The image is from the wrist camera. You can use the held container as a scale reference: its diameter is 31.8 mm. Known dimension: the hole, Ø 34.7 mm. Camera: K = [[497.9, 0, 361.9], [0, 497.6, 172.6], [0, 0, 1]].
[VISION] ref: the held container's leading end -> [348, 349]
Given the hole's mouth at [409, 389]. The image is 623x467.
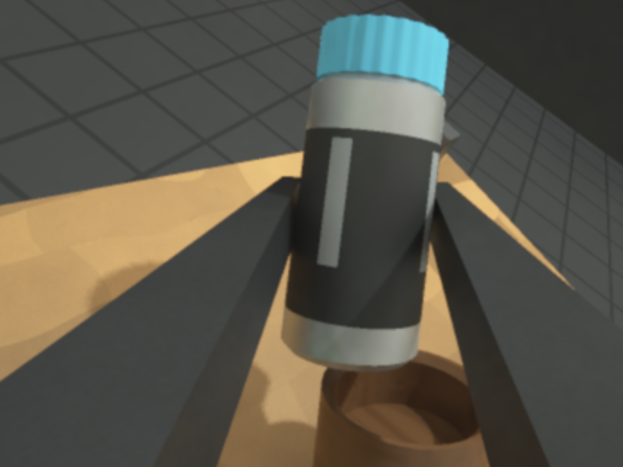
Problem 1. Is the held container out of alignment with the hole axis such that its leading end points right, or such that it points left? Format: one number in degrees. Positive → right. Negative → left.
0

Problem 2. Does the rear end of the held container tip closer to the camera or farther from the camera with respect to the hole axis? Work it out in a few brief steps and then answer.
If it were straight, the held container would be seen about 63° from end-on
It's seen about 73° from end-on
Its rear end leans 73 - 63 = 10° farther from the camera, so its leading end points closer to the camera
So: farther
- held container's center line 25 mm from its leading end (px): [360, 242]
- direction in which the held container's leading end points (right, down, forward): [-0.12, 0.99, -0.04]
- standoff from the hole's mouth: 8.2 mm
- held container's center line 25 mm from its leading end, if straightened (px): [359, 245]
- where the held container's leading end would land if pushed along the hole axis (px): [344, 382]
